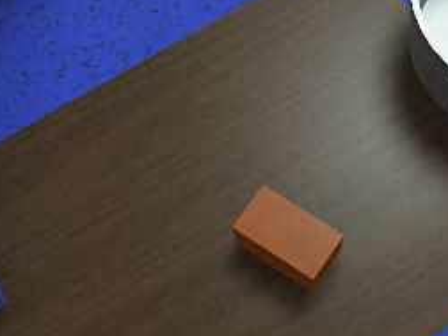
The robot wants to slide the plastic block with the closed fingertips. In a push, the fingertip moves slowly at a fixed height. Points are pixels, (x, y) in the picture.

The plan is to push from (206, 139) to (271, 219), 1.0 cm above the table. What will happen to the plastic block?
It slides along with almost no turn.

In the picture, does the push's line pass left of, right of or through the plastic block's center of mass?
Through it

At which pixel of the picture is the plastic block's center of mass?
(288, 239)

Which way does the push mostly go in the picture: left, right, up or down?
down
